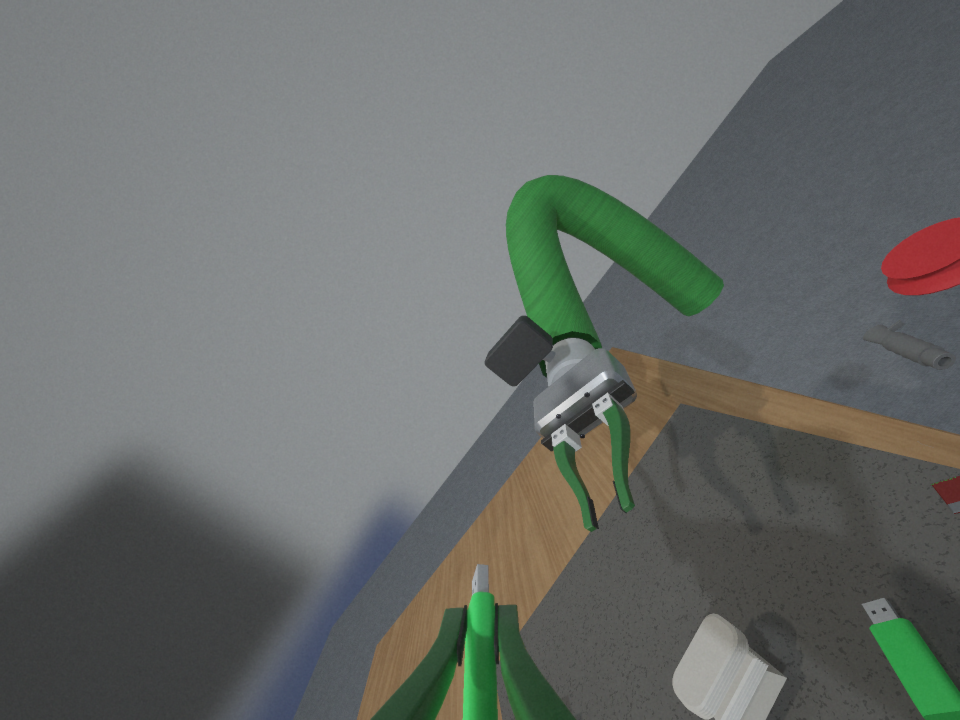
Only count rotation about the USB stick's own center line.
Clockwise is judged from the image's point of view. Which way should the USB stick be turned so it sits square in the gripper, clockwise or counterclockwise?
counterclockwise

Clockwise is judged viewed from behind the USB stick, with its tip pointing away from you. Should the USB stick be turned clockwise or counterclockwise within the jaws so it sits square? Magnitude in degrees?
16° counterclockwise

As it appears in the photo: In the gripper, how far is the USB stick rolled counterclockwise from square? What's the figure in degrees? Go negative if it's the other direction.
-16

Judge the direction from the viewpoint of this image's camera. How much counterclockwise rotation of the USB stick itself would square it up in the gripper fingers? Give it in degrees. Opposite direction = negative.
16
